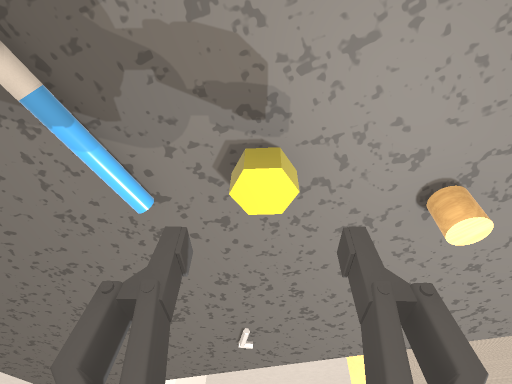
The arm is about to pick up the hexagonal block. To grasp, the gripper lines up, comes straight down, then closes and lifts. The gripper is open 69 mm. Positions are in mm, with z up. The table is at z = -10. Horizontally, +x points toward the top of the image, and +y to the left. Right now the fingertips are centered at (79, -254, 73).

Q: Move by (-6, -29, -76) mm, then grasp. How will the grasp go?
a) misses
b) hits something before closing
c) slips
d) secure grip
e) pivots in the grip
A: b

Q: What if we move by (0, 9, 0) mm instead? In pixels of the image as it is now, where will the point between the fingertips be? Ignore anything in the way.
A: (245, 239)

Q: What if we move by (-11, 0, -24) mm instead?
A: (264, 218)
